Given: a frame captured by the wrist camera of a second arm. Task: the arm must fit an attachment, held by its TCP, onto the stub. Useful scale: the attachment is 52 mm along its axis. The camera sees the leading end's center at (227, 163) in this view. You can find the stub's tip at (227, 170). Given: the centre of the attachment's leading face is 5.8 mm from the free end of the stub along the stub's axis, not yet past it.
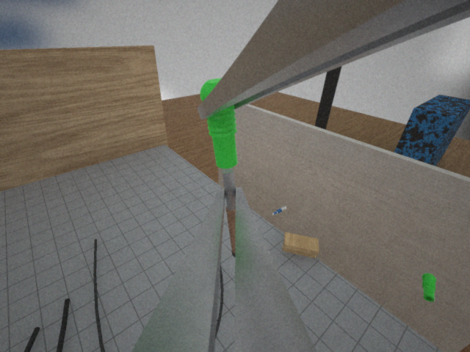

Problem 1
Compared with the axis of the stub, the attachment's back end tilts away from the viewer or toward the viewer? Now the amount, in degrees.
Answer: Toward, 1°
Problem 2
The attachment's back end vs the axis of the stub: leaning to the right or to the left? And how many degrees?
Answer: 0°
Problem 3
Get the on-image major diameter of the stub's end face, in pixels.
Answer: 12 px
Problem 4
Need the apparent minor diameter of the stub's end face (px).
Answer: 6 px
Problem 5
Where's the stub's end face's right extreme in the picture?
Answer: (233, 170)
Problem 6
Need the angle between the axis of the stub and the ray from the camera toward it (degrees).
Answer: 59°
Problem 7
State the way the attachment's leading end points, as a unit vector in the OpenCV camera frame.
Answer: [0.10, 0.84, 0.54]
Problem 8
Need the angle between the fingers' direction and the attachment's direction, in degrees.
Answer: 65°
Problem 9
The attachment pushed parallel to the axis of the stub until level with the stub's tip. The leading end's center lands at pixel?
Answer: (227, 170)
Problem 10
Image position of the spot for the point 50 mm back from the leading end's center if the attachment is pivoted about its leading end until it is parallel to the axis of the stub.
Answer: (217, 83)
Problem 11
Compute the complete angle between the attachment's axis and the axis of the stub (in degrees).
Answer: 1°
